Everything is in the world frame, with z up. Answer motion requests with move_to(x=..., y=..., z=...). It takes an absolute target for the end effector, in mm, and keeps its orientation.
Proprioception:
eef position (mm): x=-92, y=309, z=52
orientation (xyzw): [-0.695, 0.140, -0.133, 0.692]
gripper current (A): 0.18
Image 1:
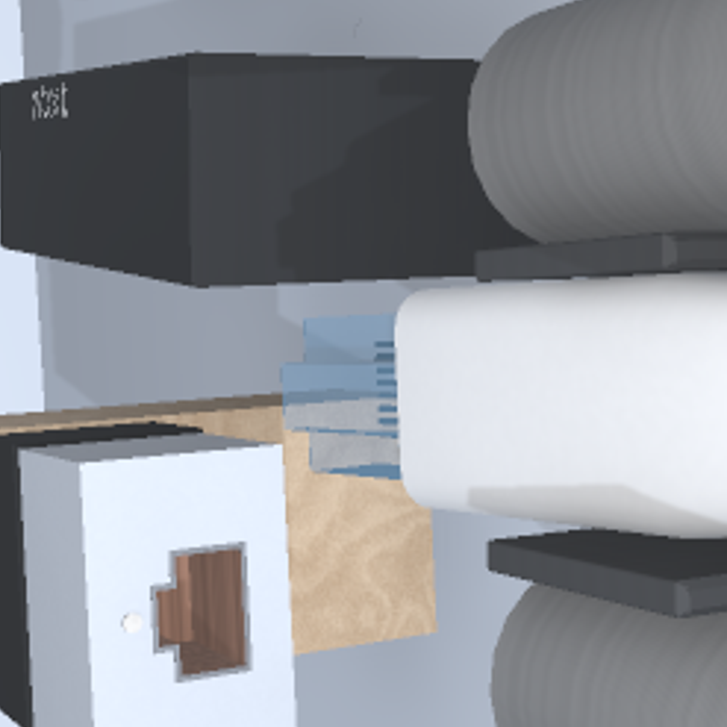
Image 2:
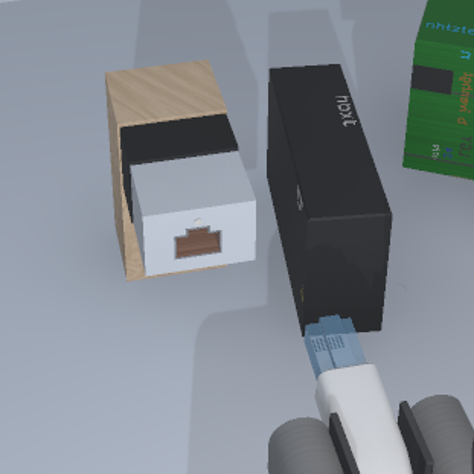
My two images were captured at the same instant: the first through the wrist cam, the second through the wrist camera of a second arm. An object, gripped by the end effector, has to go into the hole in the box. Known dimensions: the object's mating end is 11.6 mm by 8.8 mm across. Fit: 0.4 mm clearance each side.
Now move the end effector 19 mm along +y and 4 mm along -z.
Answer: move_to(x=-92, y=328, z=48)
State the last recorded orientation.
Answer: [-0.695, 0.140, -0.133, 0.692]
